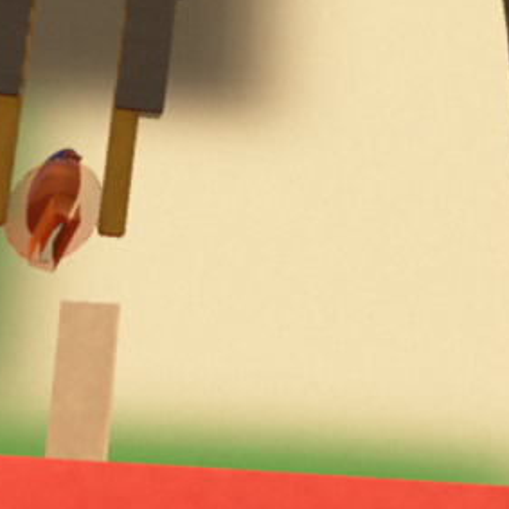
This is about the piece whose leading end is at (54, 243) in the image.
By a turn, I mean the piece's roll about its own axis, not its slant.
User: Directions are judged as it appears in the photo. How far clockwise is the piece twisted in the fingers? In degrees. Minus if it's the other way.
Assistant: 19
